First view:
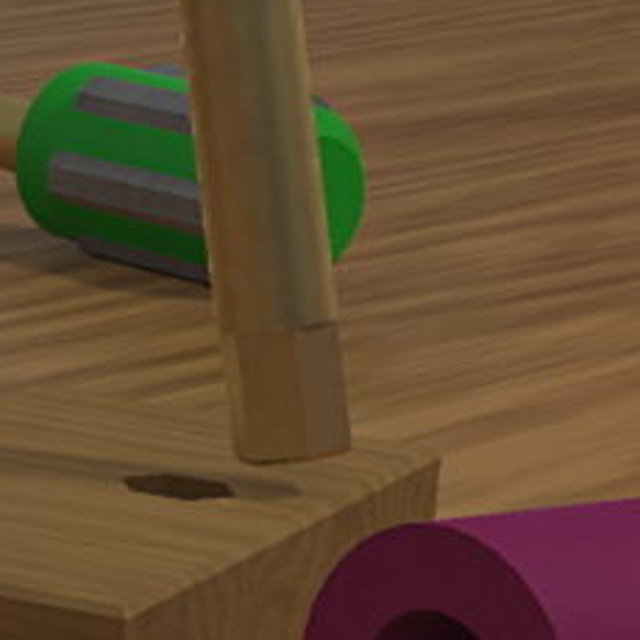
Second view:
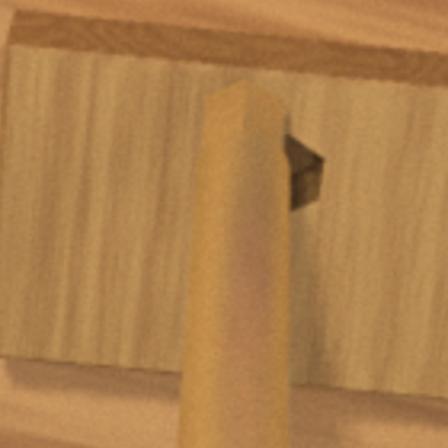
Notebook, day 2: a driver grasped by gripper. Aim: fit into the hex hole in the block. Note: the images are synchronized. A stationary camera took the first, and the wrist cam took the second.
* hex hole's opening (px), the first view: (178, 487)
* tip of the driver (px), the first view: (293, 458)
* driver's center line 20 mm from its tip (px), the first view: (261, 190)
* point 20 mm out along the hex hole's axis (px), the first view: (204, 220)
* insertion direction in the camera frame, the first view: [-0.05, 0.98, 0.21]
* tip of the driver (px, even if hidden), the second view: (244, 114)
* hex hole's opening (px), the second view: (282, 175)
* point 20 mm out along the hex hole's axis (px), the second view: (292, 251)
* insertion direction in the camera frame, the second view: [0.01, -0.37, 0.93]
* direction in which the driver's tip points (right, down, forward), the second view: [0.05, -0.57, 0.82]
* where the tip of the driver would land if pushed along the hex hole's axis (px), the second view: (244, 106)
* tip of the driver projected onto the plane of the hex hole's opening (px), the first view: (290, 491)

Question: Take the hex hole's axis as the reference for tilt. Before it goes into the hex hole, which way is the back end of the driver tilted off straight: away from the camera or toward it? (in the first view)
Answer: The back end is tilted 5° away from the camera.

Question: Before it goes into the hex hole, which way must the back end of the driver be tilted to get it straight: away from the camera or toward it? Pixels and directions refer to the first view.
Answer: The back end must be tilted 5° toward the camera.

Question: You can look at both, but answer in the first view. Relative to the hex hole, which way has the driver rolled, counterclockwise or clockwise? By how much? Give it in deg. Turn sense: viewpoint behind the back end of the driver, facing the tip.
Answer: counterclockwise, 6 degrees

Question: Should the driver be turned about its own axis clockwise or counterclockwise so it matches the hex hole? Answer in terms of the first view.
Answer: clockwise

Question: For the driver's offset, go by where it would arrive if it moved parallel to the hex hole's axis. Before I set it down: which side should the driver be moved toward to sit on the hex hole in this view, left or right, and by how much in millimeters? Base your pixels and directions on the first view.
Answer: Left, 8 millimeters

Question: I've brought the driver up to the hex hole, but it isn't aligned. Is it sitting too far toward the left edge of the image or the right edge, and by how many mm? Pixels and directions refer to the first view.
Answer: The right edge, 8 mm

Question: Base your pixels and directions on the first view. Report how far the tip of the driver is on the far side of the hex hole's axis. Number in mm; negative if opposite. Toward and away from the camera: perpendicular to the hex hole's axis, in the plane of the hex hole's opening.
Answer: 2

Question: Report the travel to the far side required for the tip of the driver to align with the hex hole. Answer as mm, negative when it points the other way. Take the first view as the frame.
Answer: -2

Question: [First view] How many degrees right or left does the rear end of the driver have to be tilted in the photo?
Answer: 12° right.

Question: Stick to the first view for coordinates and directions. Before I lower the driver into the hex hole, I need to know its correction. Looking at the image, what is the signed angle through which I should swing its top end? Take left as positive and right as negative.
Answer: -12°
